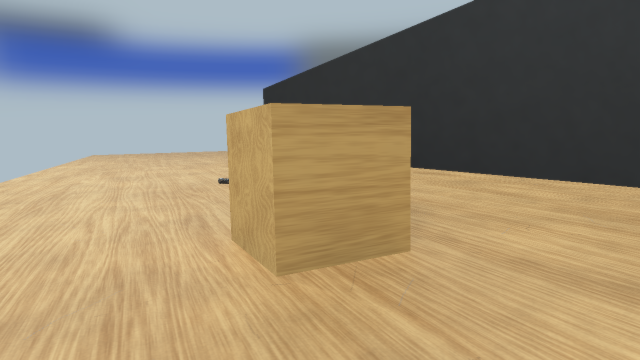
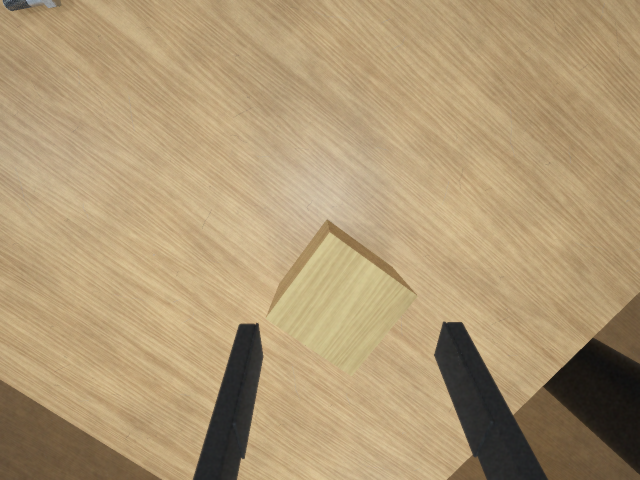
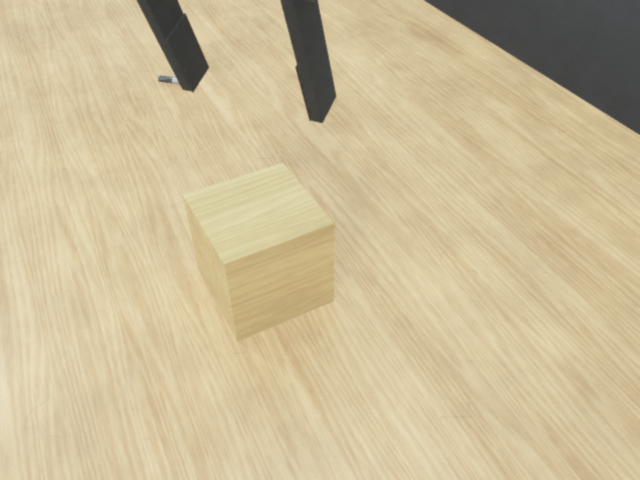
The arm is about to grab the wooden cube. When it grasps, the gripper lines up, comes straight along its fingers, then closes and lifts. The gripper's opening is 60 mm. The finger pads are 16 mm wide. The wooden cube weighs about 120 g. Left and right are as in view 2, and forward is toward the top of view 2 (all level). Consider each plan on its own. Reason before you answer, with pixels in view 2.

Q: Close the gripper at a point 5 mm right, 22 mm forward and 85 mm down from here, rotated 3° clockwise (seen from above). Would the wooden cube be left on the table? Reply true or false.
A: Open fingertips: [294, 232] and [395, 237]
Their height above the table: 32 mm
Way in: clear.
The fingers overlap it by 31 mm from their tips.
They meet a corner or a slope.
That's too steep for friction to hold.
Answer: true

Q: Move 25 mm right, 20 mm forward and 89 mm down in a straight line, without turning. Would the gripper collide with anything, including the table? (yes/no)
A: Path of the gripper's tip: [349, 339] to [377, 236]
Height above the table: 116 mm to 27 mm
After 59 mm, a finger hits the wooden cube at [310, 275].
Answer: yes
